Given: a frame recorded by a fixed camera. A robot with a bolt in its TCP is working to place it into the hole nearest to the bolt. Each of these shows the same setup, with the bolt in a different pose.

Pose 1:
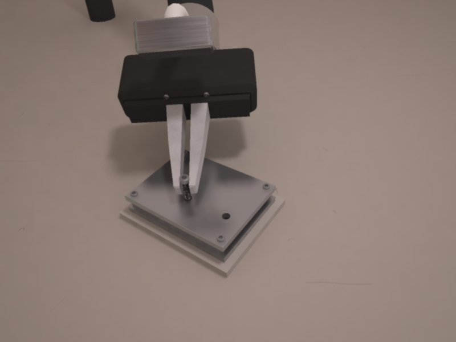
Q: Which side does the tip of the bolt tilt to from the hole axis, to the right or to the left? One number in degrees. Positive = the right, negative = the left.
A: 0

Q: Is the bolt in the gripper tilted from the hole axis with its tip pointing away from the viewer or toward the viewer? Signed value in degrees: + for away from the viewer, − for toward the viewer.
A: 0

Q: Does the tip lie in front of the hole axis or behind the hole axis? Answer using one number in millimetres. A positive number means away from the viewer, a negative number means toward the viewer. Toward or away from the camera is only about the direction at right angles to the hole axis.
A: 0.0

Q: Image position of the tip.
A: (187, 197)

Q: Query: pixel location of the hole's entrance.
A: (188, 198)

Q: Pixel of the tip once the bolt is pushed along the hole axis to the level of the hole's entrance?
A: (188, 198)

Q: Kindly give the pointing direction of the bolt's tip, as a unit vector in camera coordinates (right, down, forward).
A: [0.06, 0.76, 0.65]

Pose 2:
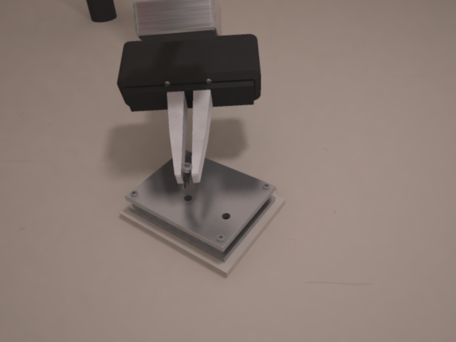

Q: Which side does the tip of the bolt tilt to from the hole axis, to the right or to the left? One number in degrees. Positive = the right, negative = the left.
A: -11

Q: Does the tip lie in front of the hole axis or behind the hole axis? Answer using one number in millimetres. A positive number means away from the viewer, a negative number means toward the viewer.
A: -2.3

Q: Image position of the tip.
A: (185, 187)

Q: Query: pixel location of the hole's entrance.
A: (188, 198)

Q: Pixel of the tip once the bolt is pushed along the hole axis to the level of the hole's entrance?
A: (187, 200)

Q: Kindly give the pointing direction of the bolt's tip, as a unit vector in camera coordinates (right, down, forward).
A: [-0.14, 0.76, 0.64]

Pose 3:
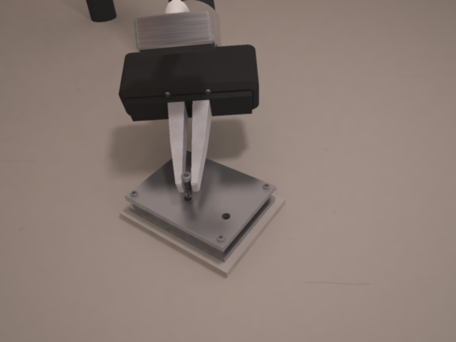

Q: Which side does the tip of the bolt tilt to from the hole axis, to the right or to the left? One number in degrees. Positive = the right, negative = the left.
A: -2

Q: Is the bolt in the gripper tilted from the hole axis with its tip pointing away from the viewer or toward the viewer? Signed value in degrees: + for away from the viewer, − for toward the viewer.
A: 1

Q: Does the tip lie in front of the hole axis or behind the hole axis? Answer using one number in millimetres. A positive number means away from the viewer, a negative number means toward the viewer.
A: -1.2

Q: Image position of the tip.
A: (188, 195)

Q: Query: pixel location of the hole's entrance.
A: (188, 198)

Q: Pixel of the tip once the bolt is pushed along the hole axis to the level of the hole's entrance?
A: (189, 198)

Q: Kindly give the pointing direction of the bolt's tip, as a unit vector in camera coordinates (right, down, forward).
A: [0.02, 0.75, 0.66]
